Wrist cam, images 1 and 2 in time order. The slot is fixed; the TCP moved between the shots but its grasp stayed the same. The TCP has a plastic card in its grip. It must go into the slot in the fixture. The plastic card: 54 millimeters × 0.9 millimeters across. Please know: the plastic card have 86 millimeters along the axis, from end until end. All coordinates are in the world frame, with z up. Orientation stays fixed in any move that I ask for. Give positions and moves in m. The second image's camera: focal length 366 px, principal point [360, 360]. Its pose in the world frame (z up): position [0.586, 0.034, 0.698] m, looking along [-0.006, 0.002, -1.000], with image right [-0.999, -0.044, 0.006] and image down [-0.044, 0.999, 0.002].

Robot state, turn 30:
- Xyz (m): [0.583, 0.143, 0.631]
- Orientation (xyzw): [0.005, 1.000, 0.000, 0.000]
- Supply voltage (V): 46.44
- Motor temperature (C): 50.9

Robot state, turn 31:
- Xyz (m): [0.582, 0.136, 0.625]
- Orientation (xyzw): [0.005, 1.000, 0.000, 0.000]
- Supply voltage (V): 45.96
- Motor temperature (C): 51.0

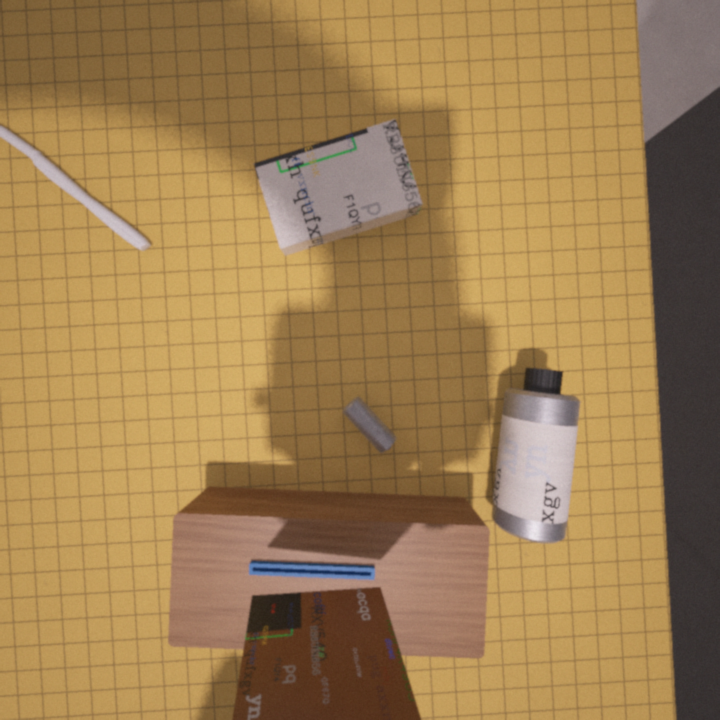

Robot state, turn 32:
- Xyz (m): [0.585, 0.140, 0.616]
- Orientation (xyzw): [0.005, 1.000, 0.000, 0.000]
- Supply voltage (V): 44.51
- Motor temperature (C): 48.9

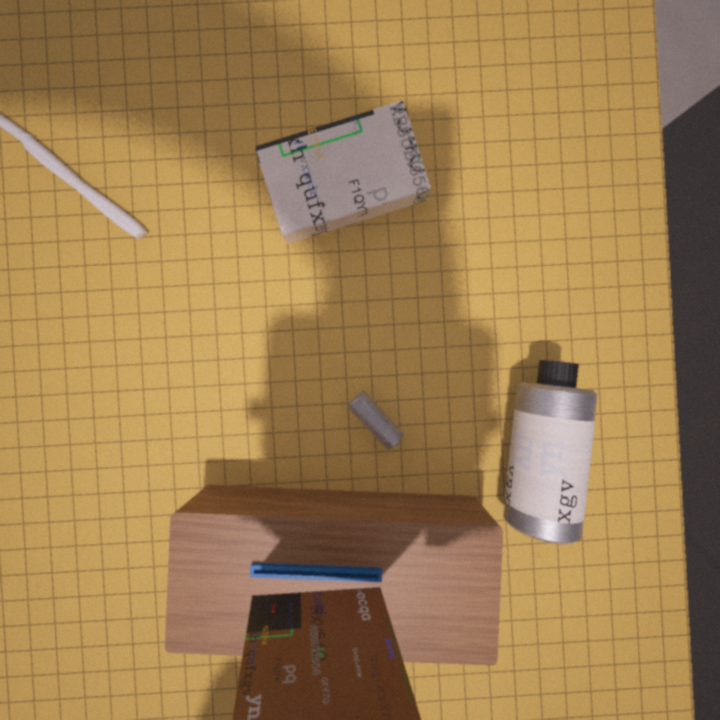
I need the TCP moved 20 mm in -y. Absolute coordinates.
[0.585, 0.120, 0.616]

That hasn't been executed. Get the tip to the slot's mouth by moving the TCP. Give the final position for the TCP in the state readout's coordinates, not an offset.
[0.587, 0.137, 0.609]
